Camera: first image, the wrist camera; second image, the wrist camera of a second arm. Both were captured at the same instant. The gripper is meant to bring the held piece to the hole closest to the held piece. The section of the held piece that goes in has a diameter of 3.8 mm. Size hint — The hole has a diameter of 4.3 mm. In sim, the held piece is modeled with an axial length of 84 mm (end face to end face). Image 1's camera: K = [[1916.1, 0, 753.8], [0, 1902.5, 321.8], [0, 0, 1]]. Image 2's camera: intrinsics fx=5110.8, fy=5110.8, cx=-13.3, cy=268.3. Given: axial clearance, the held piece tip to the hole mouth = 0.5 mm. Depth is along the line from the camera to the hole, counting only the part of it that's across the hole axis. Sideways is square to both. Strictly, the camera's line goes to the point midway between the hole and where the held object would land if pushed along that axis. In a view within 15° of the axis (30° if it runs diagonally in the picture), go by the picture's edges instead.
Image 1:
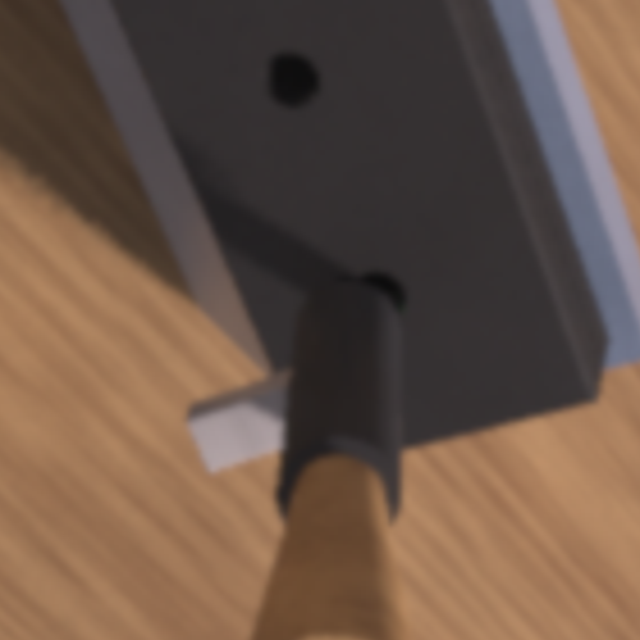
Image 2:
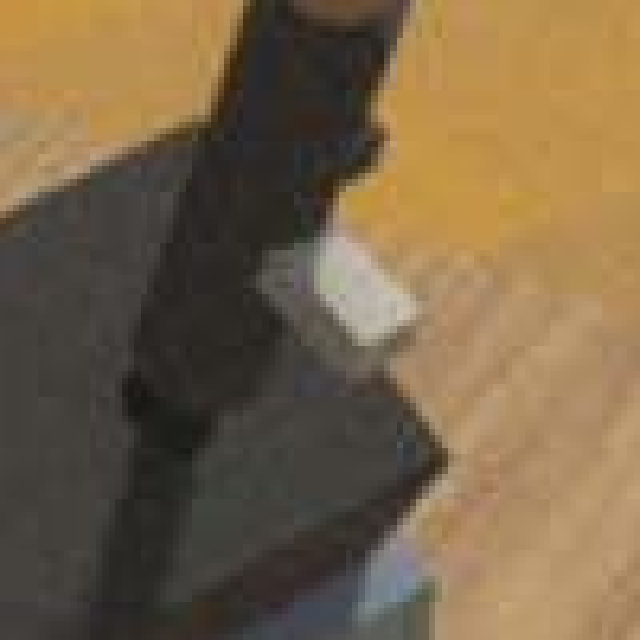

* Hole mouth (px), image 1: (378, 296)
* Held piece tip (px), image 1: (348, 298)
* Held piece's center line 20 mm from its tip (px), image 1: (343, 398)
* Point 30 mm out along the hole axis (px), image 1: (288, 489)
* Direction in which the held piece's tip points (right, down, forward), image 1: [-0.18, -0.35, 0.92]
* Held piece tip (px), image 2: (173, 434)
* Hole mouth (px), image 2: (157, 402)
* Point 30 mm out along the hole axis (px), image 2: (372, 107)
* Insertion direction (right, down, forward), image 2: [-0.31, 0.49, 0.82]
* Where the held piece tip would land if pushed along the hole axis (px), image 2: (169, 438)
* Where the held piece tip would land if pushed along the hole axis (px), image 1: (349, 295)
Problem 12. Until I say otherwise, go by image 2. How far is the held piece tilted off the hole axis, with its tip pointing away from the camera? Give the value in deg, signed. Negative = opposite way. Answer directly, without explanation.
-4
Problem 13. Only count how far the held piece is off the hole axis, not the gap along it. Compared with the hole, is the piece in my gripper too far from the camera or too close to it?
It's too close to the camera.
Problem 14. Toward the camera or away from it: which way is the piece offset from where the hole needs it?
Toward
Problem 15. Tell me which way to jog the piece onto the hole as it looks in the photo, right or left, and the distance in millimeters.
Left, 1.7 millimeters
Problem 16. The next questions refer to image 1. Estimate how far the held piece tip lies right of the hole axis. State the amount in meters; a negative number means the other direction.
-0.0020
